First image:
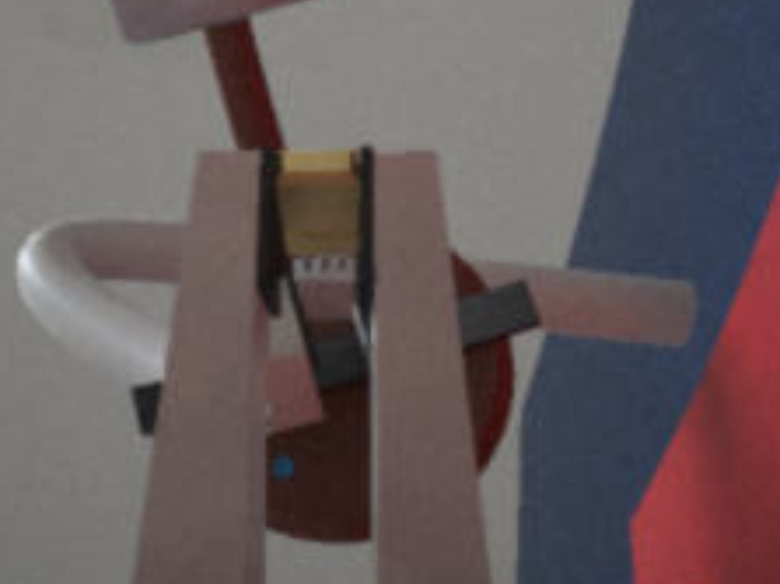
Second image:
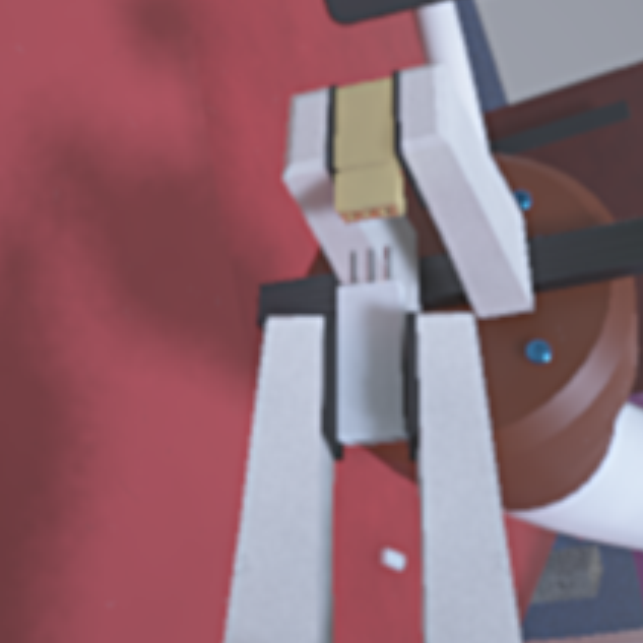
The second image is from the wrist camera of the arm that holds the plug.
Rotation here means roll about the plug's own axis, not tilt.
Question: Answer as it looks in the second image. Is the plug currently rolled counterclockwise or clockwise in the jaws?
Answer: Counterclockwise
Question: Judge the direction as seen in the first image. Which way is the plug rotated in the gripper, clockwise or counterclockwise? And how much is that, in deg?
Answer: Clockwise, 14 degrees
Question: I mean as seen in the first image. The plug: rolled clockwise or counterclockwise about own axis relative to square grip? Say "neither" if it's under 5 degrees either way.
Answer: Clockwise
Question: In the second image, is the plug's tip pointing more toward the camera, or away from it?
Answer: Away
